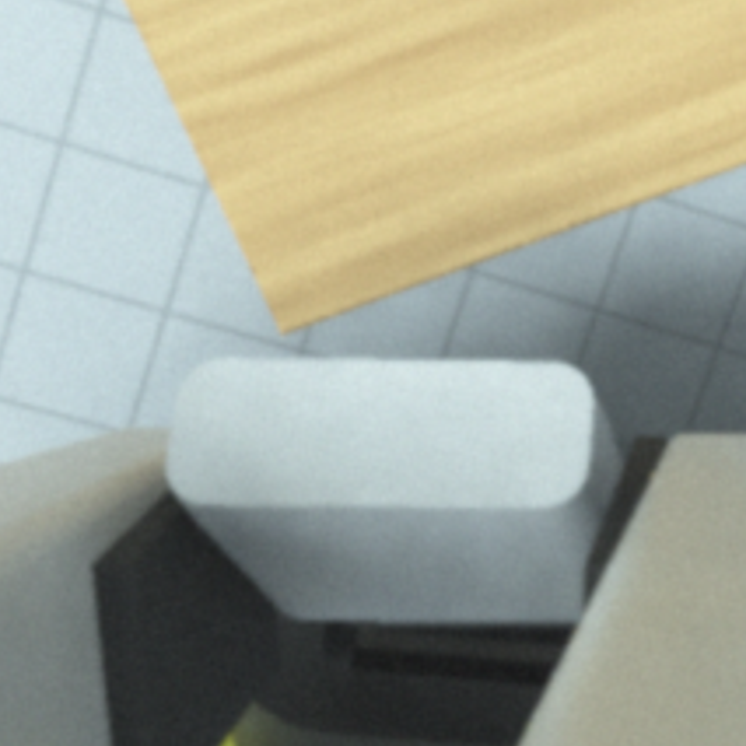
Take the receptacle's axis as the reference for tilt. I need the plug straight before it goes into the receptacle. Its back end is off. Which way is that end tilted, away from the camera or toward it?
Toward the camera.
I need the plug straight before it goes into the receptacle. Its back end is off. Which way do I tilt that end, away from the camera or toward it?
Away from the camera.
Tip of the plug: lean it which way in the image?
Left
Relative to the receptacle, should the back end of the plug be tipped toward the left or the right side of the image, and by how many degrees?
Toward the right side, 15 degrees
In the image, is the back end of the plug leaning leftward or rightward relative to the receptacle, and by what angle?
Leftward, 15°
